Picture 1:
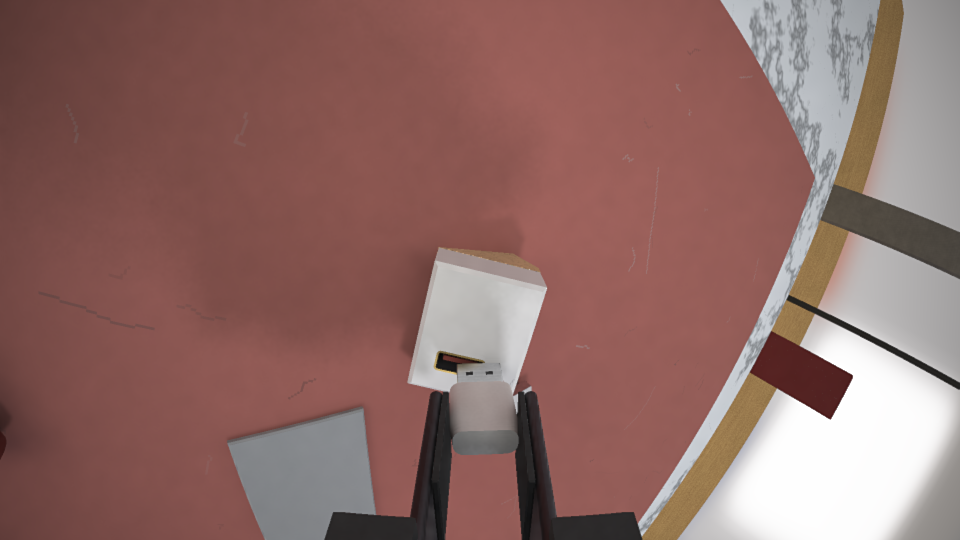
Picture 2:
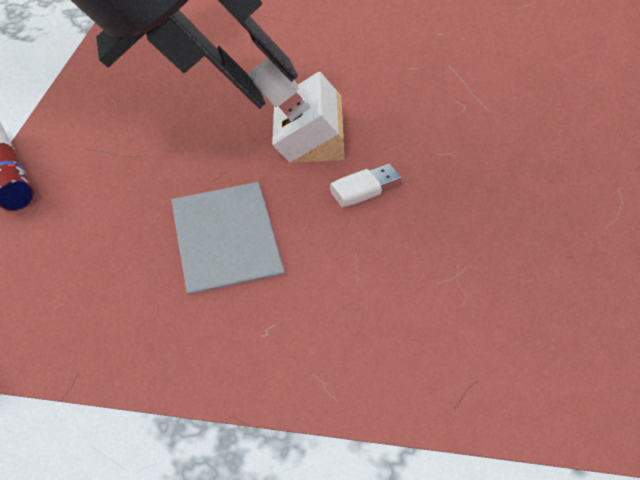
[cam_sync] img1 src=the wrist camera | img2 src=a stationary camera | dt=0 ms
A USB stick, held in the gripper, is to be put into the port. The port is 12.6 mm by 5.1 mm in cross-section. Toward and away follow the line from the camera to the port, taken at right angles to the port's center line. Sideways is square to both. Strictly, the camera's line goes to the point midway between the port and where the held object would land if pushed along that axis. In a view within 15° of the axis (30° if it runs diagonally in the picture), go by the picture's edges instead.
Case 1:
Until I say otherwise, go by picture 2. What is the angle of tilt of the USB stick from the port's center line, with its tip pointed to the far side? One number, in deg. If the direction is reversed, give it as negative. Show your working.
Tip at (300, 112)
30 mm back along its center line: (264, 70)
If it were straight, that would be at (262, 71)
The difference has a component of 0.9 px to the near side
At about 0.88 px/mm, that's 0.9 / 0.88 = 1.0 mm
Its back end leans asin(1.0 / 30) = 2° that way, so its tip points to the far side
So: 2

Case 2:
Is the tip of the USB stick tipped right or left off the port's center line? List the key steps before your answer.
Tip at (300, 112)
30 mm back along its center line: (264, 70)
If it were straight, that would be at (262, 71)
The difference has a component of 2.2 px right
At about 2.1 px/mm, that's 2.2 / 2.1 = 1.0 mm
Its back end leans asin(1.0 / 30) = 2° that way, so its tip points left
So: left

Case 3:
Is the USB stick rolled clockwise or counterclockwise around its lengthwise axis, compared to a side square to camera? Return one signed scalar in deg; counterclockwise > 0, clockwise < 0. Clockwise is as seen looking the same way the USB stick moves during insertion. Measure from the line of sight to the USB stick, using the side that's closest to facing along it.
-8

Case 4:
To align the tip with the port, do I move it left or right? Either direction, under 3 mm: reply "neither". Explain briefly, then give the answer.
Tip at (300, 112), port at (291, 118)
Gap along the axis ≈ 0.4 mm
Pushed straight in, it lands at (300, 113)
Its miss has a component of 10.0 px right
Scale that way ≈ 2.0 px/mm
Offset = 10.0 / 2.0 = 5.0 mm
So: left

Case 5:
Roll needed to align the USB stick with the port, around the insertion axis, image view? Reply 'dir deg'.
cw 14

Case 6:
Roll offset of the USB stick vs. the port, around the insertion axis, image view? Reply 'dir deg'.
ccw 14
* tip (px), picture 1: (478, 369)
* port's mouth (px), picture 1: (459, 365)
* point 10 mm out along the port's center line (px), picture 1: (458, 383)
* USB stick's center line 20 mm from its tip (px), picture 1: (482, 410)
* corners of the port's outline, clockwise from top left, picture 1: (439, 352), (483, 362), (479, 377), (435, 368)
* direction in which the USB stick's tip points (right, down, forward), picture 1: [-0.06, -0.31, 0.95]
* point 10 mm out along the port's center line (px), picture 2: (279, 105)
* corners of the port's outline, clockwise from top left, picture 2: (282, 121), (301, 109), (301, 115), (281, 127)
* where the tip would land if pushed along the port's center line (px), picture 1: (478, 369)
